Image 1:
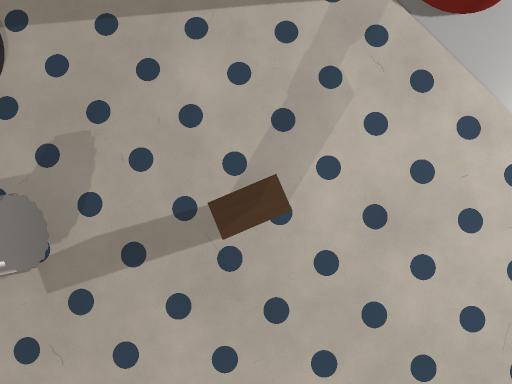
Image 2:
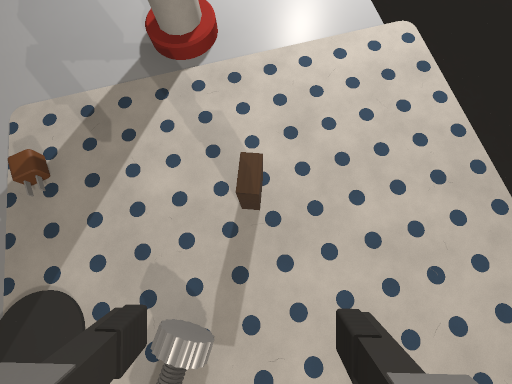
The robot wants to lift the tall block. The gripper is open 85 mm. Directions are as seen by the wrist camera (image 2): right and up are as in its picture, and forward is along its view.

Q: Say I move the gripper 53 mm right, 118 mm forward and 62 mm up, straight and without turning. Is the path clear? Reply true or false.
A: false

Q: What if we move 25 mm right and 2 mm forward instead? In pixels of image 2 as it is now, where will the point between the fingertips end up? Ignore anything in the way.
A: [295, 325]

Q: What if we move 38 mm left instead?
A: [155, 327]
